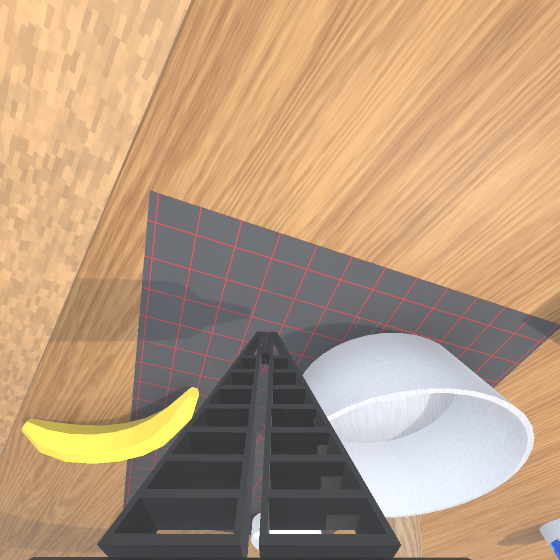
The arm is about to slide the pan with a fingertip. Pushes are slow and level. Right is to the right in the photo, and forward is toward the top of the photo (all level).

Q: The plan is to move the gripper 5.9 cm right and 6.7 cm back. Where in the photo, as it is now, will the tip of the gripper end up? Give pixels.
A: [351, 409]

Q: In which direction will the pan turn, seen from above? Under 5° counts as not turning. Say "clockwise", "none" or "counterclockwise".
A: none

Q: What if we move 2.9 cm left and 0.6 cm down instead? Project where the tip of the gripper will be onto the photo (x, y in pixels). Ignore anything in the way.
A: [220, 330]
